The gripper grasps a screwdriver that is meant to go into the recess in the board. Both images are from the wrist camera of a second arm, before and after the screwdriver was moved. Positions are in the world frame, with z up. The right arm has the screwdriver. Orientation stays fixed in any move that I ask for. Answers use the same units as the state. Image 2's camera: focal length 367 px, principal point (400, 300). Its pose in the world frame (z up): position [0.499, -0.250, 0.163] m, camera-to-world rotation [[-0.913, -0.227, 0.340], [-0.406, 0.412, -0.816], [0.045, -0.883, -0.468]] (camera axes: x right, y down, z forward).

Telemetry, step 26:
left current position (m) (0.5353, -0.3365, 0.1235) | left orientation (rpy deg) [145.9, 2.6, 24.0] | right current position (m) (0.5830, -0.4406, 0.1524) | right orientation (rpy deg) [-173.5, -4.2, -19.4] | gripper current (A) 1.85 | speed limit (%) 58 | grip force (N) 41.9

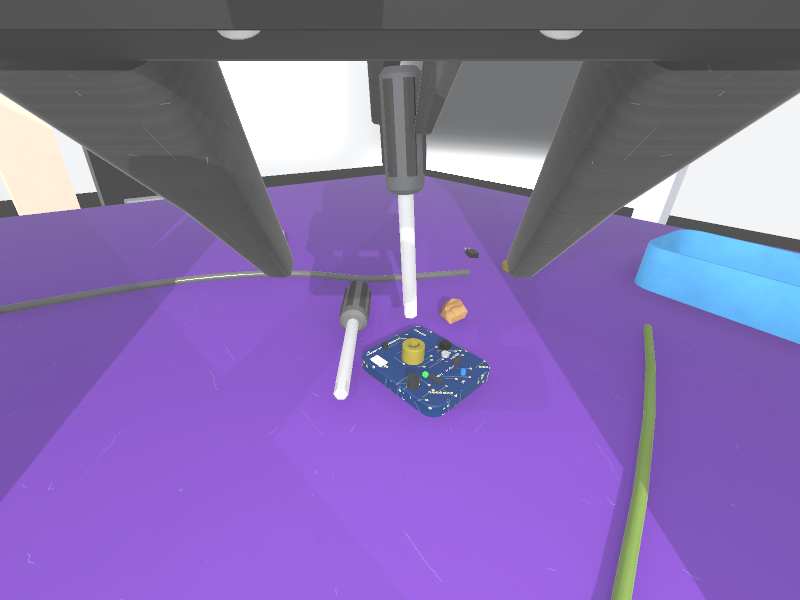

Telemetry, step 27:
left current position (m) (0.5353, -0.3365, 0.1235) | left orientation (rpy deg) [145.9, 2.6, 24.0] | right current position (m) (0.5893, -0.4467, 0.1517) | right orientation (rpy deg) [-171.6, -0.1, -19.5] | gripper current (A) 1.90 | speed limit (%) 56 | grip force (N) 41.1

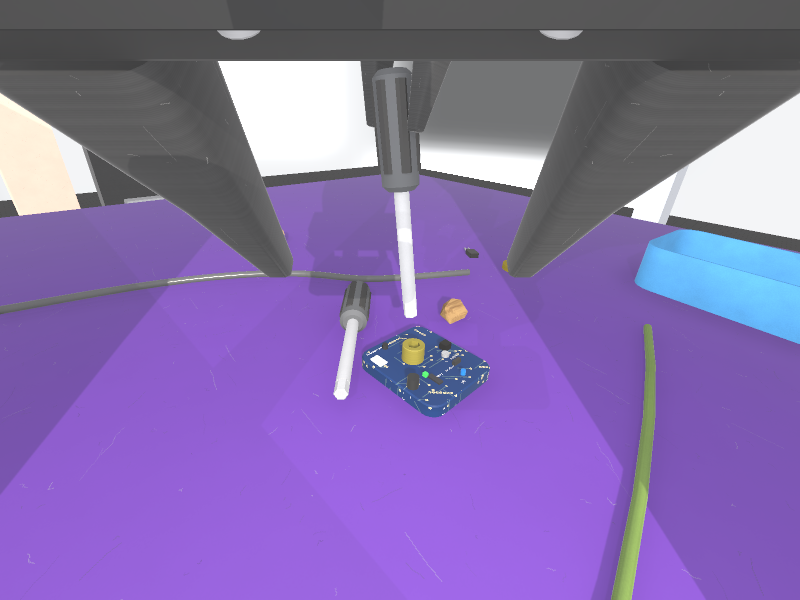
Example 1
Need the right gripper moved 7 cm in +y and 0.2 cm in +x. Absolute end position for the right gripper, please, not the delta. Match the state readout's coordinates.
(0.5913, -0.3767, 0.1517)
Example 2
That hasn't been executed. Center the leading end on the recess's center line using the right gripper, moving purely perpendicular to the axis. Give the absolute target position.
(0.5849, -0.4447, 0.1517)
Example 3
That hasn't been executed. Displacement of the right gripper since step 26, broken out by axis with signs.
(0.0063, -0.0061, -0.0007)
